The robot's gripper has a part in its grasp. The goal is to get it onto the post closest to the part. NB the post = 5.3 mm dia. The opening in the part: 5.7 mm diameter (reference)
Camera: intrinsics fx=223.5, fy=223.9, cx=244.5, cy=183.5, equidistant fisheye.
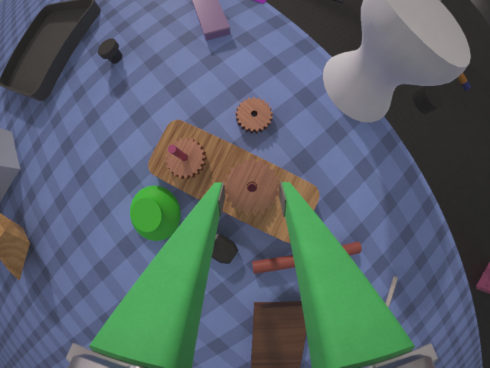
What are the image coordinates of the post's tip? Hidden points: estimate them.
x=251, y=188
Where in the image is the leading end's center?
x=252, y=187
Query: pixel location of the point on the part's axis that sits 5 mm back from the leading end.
x=252, y=187
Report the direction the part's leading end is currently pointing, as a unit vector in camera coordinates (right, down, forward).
[0.03, 0.05, 1.00]
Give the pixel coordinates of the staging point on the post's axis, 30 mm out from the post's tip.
x=254, y=186
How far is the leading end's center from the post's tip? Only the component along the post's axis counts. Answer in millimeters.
Can't tell exactly from nearly end-on: about 0 to 10 mm. A side view would settle it.
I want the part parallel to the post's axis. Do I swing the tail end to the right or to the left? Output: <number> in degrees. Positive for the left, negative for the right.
-2.4
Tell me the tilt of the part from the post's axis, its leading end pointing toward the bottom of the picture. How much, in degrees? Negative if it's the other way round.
-0.2
